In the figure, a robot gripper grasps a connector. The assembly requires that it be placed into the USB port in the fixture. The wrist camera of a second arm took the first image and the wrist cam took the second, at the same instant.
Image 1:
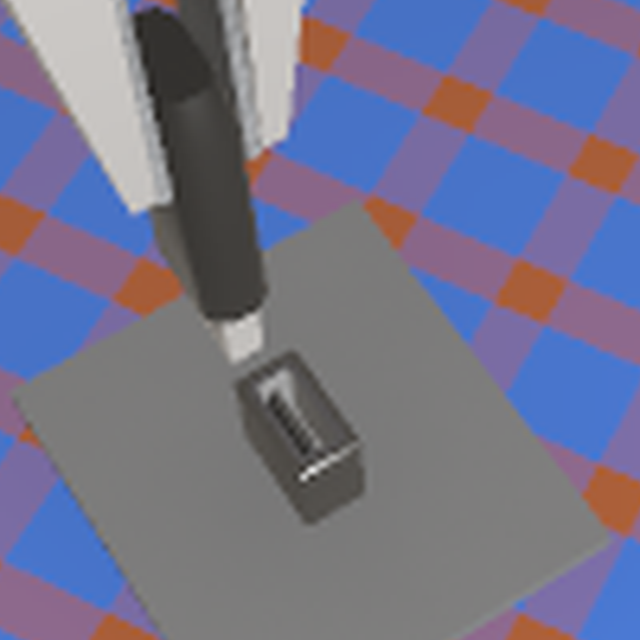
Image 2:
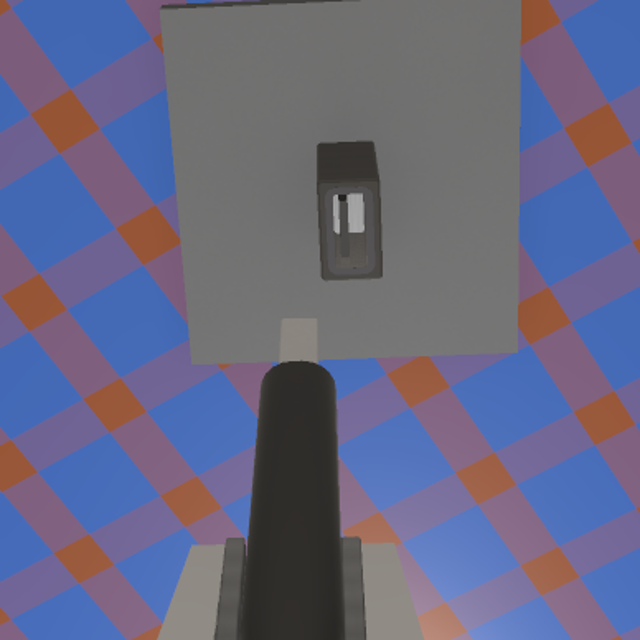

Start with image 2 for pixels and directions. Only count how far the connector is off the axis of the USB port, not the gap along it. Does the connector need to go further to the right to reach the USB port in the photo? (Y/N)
Y

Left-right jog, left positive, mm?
-7 mm

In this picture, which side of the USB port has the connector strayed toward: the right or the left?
It has strayed toward the left.

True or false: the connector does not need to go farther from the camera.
True

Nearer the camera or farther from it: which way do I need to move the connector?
Nearer the camera.
